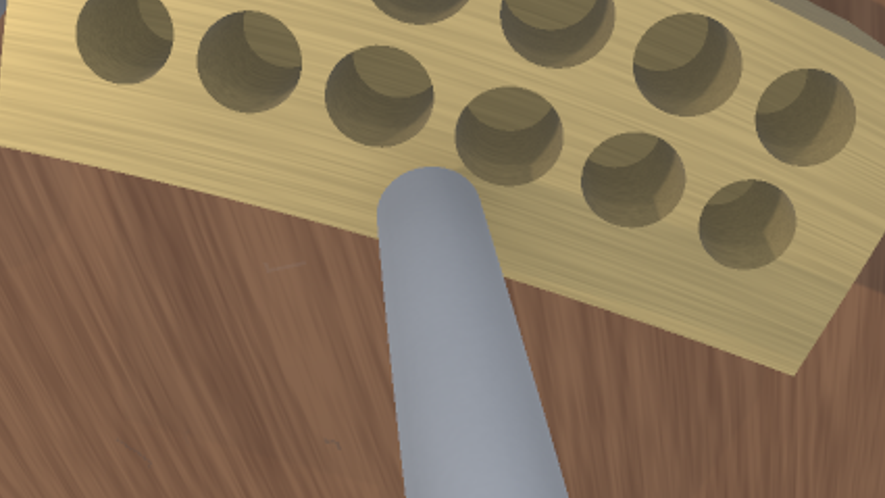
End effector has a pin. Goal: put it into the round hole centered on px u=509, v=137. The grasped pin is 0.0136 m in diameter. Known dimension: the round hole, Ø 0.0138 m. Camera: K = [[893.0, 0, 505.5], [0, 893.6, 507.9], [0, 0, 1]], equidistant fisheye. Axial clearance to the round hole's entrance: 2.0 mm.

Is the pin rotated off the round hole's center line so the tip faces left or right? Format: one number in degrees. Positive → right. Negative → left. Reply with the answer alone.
-10
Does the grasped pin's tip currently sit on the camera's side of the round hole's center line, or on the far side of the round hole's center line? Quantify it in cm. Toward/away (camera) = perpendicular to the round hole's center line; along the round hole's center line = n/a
1.06 cm to the far side
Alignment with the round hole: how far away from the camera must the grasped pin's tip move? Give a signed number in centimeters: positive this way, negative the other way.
-1.06
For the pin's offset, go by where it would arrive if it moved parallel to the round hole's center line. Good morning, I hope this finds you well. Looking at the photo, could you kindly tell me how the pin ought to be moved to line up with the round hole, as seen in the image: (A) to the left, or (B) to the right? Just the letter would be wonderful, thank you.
B
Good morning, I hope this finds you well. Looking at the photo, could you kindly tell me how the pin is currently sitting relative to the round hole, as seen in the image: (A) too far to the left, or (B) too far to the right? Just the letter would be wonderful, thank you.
A
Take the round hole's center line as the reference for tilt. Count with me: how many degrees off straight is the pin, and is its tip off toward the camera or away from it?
3 degrees, toward the camera.
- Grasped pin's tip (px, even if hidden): x=428, y=209
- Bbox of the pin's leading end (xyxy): [385, 171, 471, 246]
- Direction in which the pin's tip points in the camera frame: [-0.16, -0.72, 0.67]
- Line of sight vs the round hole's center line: 19°
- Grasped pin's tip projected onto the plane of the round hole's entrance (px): x=429, y=203
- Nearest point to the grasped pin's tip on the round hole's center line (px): x=509, y=142
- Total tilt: 10°
